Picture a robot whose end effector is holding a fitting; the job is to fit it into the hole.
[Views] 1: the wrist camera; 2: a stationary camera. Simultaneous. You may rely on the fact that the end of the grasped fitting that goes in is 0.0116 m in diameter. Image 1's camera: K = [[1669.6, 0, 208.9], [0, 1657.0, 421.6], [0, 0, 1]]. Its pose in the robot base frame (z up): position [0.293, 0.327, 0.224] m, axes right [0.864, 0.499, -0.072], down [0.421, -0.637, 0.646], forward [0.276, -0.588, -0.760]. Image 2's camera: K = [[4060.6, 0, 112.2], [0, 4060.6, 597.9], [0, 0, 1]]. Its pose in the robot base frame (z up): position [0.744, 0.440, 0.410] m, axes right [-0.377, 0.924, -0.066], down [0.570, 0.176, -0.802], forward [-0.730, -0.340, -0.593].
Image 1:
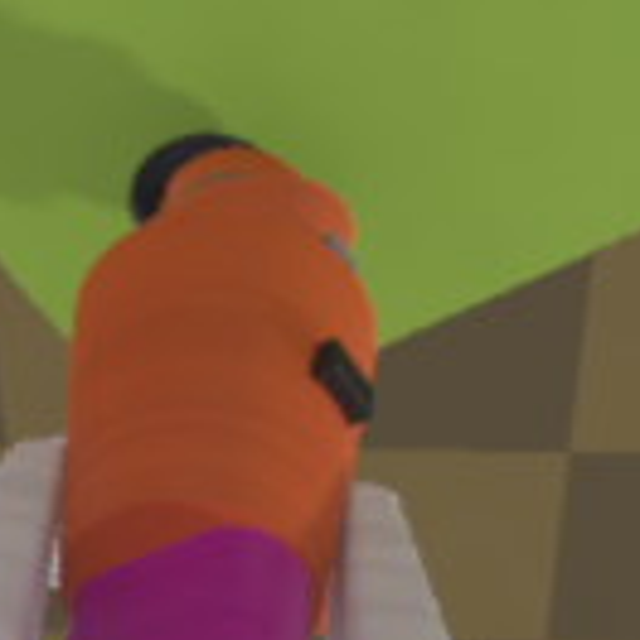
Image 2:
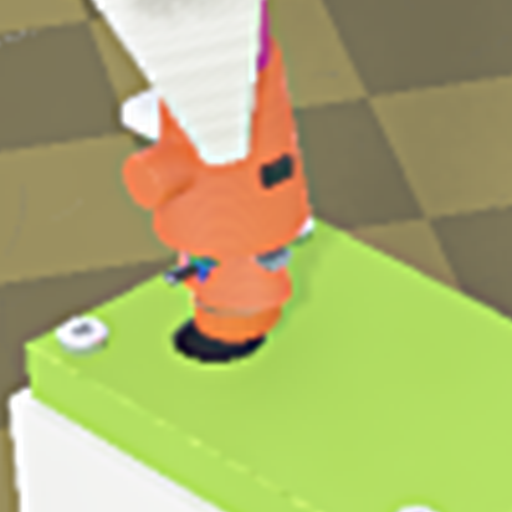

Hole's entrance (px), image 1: [210, 205]
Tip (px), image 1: [240, 211]
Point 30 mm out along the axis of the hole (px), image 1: [177, 461]
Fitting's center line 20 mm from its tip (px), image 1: [218, 379]
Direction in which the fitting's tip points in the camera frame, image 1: [0.09, -0.65, 0.76]
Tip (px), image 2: [237, 317]
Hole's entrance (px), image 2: [219, 337]
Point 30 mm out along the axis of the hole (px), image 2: [207, 142]
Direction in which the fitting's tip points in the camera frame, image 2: [0.07, 0.81, 0.58]
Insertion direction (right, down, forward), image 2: [0.07, 0.80, 0.59]
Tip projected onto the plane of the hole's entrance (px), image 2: [239, 345]
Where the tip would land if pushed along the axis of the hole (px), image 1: [243, 180]
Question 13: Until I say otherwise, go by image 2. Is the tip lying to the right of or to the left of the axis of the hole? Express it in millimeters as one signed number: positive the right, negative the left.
2.6
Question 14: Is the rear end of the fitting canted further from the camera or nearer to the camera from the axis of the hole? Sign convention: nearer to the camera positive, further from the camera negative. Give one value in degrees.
-1
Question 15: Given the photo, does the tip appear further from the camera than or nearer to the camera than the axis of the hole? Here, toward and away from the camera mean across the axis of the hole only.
Nearer
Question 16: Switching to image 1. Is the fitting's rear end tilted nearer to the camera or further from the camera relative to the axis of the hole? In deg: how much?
0°
